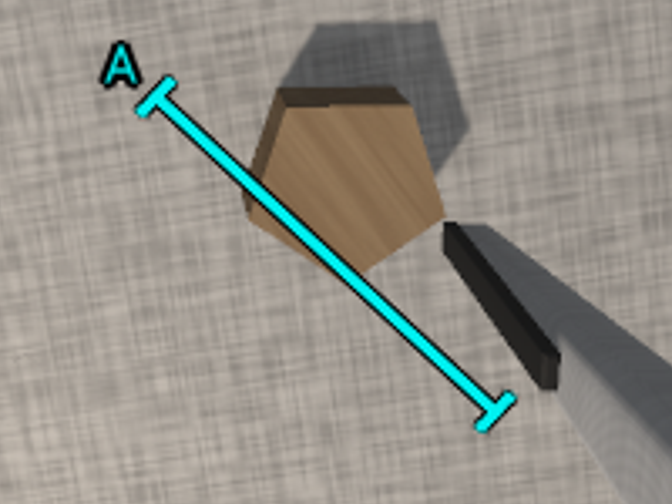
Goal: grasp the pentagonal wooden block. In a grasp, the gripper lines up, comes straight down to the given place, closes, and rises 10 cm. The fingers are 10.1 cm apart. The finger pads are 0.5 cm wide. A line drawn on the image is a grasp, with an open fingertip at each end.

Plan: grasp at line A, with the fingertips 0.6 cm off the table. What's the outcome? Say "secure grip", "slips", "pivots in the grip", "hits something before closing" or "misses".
slips
